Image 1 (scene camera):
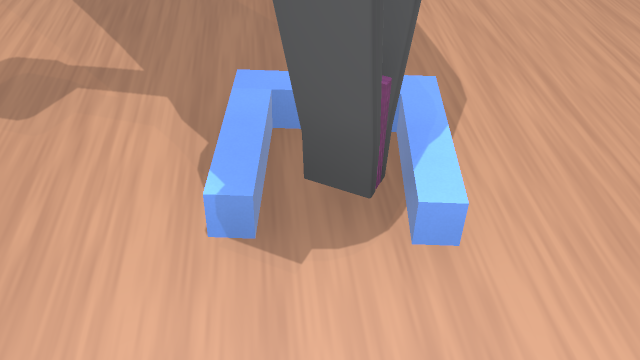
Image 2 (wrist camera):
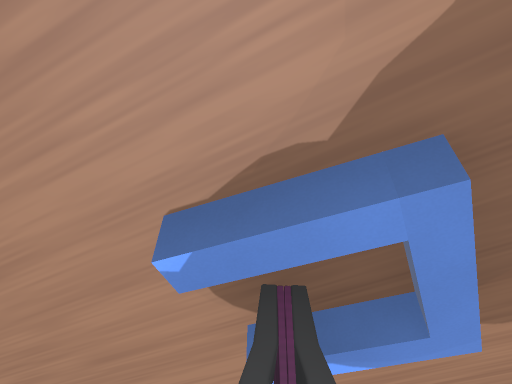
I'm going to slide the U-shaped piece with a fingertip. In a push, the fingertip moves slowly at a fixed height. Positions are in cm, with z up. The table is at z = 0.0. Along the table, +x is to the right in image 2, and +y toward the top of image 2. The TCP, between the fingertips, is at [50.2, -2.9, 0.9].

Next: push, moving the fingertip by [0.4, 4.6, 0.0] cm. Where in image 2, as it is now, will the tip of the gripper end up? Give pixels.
[305, 196]

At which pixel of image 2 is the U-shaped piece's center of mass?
[356, 282]

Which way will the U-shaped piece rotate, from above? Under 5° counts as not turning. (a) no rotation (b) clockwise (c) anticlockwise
b

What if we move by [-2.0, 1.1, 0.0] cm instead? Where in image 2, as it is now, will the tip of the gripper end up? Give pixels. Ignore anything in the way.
[216, 283]
